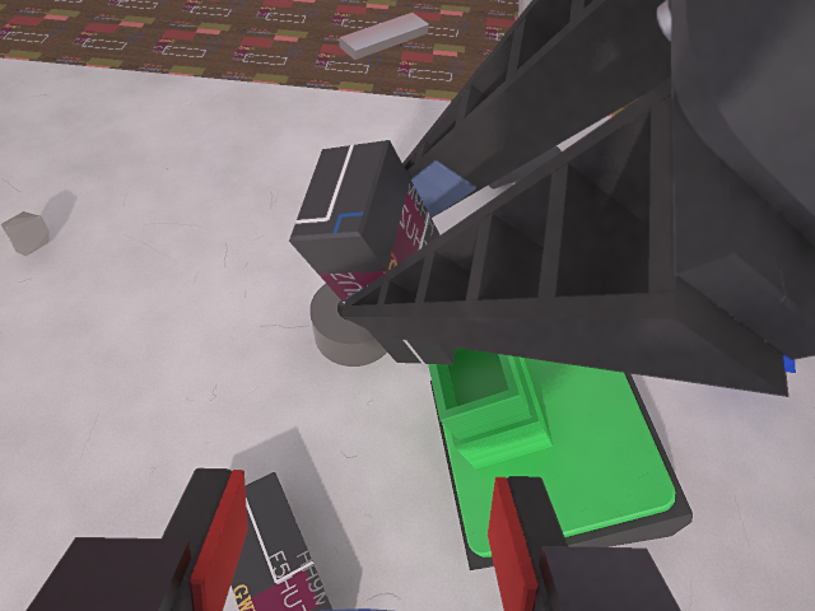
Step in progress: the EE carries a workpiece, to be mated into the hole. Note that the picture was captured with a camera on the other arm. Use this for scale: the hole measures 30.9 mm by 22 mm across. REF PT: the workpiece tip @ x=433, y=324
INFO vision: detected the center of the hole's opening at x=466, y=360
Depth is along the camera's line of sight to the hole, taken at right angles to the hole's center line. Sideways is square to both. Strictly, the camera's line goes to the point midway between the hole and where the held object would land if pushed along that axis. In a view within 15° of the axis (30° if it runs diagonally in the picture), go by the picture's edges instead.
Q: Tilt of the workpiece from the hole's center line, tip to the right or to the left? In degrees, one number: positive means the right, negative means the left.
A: 0.0
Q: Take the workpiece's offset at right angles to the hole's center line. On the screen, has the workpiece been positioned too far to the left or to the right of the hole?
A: It has been positioned too far to the left.
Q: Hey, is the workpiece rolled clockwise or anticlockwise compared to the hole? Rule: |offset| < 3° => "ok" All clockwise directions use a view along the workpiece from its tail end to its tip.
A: Clockwise
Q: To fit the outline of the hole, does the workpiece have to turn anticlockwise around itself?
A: Yes
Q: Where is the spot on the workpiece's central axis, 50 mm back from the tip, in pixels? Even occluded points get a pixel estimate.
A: x=365, y=226
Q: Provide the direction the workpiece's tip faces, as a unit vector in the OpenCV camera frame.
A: [0.36, 0.50, 0.78]
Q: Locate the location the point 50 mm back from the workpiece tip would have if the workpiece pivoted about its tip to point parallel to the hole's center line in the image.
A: x=365, y=226
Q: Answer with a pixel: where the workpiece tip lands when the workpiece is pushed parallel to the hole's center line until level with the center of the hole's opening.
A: x=459, y=362
